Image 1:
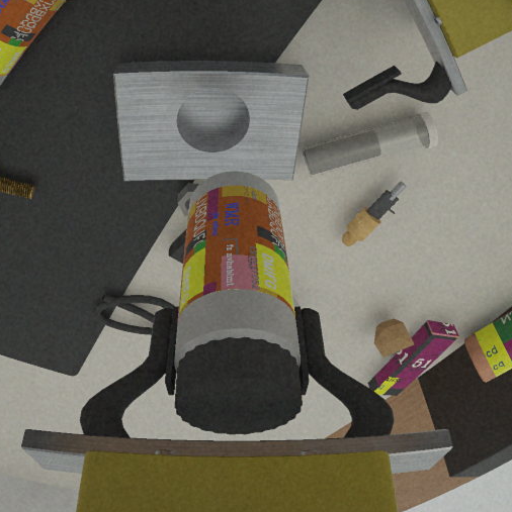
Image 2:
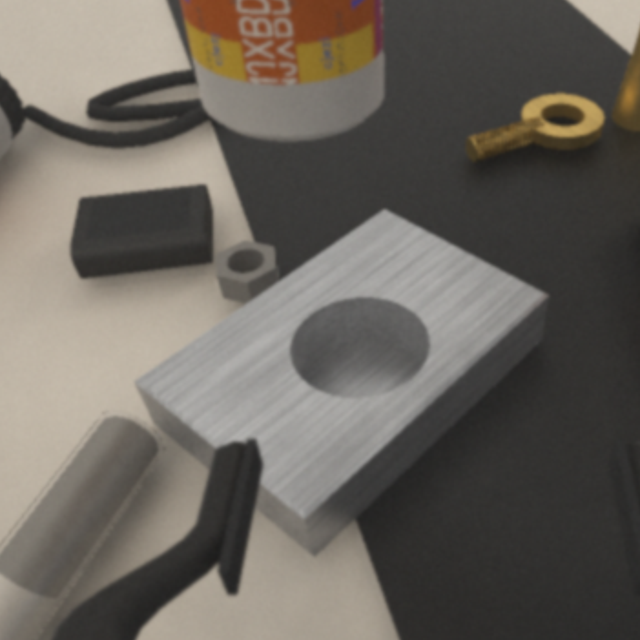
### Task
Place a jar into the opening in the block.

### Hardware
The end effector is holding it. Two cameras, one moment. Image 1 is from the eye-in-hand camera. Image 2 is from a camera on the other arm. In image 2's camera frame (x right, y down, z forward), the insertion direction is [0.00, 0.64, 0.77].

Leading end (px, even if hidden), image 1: (234, 206)
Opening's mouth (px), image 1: (213, 121)
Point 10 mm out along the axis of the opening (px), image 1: (214, 129)
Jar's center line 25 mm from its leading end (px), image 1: (235, 247)
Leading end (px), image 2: (295, 101)
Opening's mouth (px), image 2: (360, 344)
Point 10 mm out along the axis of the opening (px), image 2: (357, 318)
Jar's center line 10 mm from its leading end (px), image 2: (289, 51)
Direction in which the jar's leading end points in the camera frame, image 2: [-0.03, 0.68, 0.74]
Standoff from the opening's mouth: 72.6 mm
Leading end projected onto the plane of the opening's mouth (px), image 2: (334, 349)
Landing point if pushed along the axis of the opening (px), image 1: (224, 128)

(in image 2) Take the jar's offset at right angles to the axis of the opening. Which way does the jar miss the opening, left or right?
left

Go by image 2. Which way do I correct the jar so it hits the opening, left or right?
right

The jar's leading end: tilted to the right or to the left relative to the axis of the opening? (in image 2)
Left

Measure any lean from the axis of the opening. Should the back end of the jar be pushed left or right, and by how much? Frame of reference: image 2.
Left, 2°

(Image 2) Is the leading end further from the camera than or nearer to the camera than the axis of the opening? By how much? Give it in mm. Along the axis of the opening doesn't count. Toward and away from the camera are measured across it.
0.6 mm nearer

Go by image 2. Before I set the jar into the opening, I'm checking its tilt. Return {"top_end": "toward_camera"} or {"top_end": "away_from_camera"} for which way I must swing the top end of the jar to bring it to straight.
{"top_end": "toward_camera"}

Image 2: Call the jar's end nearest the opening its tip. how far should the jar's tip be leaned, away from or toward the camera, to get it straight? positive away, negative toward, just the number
+3°

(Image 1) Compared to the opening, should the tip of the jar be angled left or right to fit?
Left.

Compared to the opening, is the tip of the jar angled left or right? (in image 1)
Right.
